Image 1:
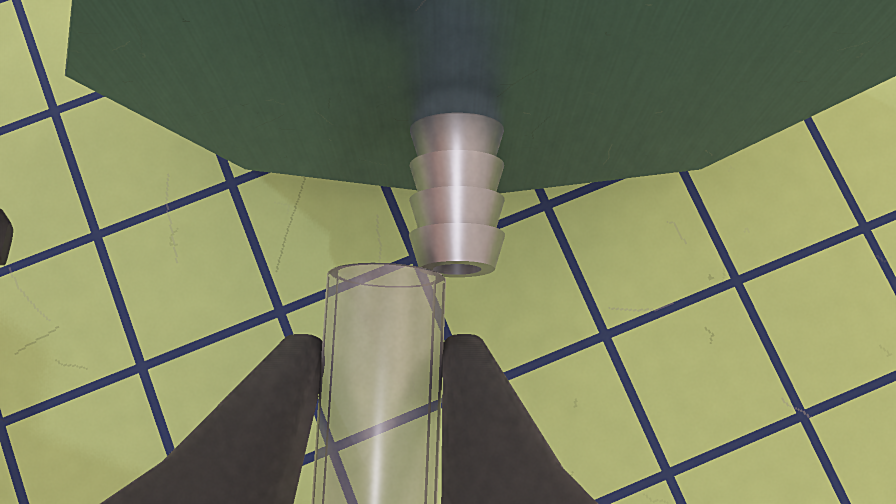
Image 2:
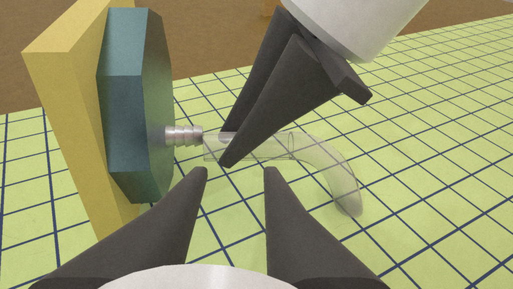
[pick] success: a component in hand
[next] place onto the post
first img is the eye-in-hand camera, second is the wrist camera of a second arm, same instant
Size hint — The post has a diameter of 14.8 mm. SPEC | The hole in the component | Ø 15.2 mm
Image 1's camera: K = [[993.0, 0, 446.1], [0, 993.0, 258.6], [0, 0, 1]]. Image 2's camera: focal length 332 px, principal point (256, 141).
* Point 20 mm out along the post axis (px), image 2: (233, 134)
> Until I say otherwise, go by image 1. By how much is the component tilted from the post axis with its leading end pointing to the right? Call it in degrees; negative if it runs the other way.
2
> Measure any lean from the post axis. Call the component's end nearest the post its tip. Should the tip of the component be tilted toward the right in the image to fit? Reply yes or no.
no
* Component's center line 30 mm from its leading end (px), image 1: (376, 475)
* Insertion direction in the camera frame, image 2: [-0.99, 0.04, -0.12]
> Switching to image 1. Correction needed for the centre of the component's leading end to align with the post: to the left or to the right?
Right
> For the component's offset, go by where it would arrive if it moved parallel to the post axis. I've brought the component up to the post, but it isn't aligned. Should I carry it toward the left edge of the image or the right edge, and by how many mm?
The right edge, 10.8 mm
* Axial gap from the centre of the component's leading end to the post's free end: 0.8 mm
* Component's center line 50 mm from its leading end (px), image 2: (283, 145)
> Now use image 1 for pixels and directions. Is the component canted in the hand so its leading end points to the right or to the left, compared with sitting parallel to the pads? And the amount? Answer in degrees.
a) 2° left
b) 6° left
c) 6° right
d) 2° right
d
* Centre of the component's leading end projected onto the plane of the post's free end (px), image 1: (386, 270)
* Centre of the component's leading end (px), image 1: (386, 275)
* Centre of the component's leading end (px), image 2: (203, 146)
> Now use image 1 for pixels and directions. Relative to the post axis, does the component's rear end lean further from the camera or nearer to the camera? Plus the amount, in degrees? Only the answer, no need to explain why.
0°
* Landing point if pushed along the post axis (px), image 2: (202, 146)
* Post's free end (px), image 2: (202, 135)
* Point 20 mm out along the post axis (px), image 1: (457, 401)
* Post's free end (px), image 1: (457, 269)
